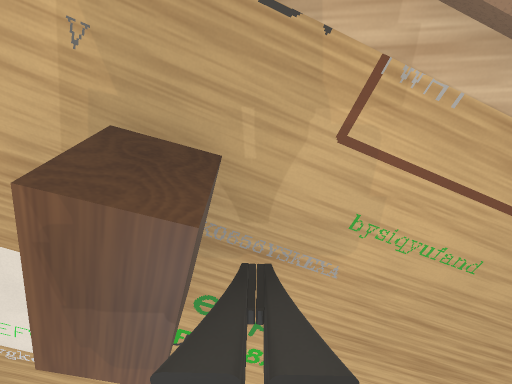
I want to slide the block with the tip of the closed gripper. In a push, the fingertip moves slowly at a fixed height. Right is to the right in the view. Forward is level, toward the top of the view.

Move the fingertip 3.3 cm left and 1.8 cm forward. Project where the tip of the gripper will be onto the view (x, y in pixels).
(147, 225)

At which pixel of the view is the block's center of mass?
(134, 255)

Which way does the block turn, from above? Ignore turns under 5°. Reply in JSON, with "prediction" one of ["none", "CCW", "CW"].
{"prediction": "CCW"}
